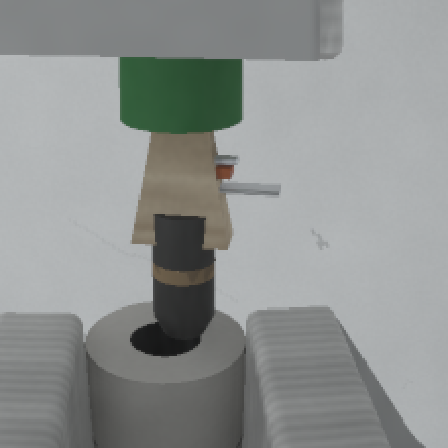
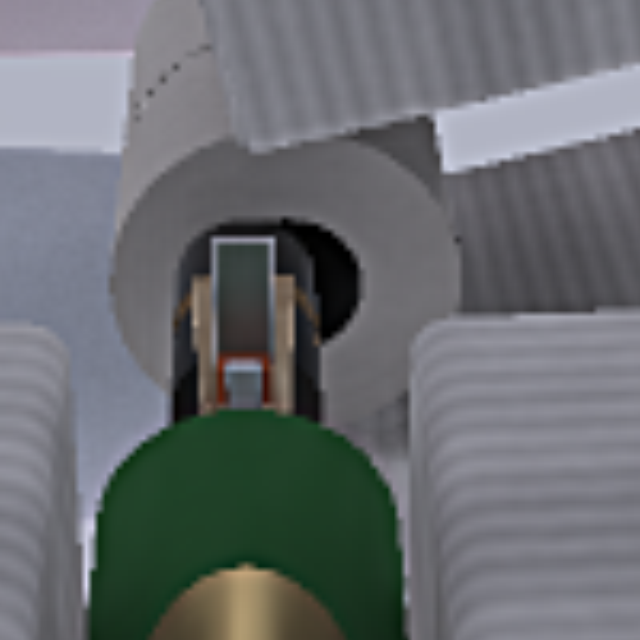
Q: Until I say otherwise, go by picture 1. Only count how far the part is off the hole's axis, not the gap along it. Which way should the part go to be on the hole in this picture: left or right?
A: left
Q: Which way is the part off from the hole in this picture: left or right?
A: right
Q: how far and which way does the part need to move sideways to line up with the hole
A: 1.8 mm left
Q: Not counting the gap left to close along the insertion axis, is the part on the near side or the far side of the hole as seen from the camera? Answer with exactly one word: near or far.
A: far
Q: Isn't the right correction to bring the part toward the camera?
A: Yes
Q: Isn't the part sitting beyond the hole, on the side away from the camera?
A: Yes
